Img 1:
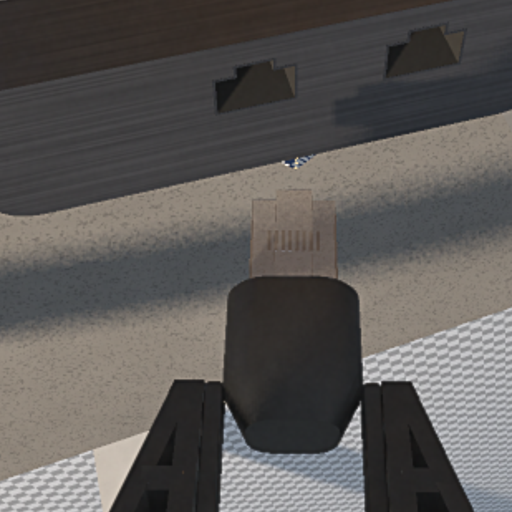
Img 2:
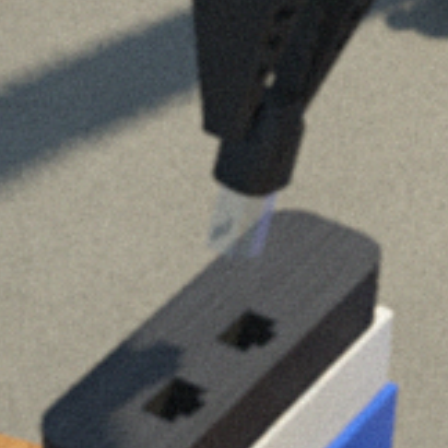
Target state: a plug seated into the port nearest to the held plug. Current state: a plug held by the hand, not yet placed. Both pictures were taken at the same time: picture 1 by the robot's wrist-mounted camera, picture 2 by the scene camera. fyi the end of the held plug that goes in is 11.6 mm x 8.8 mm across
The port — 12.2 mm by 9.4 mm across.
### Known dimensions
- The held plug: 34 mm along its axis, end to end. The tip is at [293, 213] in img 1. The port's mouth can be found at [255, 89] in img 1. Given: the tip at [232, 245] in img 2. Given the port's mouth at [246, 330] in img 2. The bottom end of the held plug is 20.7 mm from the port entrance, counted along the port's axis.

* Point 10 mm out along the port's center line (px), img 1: [272, 140]
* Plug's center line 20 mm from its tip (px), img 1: [293, 336]
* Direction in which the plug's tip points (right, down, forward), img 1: [0.01, -0.72, 0.69]
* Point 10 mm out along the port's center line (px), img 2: [247, 293]
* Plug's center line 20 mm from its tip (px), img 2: [256, 158]
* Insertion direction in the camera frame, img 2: [0.01, 0.75, 0.66]
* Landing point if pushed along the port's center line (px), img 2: [230, 324]
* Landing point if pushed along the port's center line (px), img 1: [257, 105]
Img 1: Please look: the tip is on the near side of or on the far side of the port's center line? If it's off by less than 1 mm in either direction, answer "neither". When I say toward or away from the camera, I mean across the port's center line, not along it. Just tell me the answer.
Far side
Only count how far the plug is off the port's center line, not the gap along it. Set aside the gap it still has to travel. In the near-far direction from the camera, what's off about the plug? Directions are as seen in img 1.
It's too far from the camera.
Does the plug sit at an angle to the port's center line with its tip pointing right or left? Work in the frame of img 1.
Right
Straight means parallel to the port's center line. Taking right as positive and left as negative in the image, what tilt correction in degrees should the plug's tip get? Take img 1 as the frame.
-15°
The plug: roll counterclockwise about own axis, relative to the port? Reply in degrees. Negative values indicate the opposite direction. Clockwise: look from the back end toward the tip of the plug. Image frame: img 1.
-1
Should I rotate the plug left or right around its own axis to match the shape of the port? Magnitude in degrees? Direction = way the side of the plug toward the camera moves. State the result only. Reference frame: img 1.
1 degree left
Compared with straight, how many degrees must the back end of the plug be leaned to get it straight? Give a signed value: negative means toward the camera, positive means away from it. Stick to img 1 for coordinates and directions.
+8°
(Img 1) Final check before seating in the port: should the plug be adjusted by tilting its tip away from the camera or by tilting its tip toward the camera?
It should be adjusted by tilting its tip 8° toward the camera.
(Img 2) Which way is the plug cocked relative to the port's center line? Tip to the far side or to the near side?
Near side
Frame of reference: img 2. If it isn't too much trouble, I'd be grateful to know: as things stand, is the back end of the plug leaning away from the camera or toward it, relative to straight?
Away
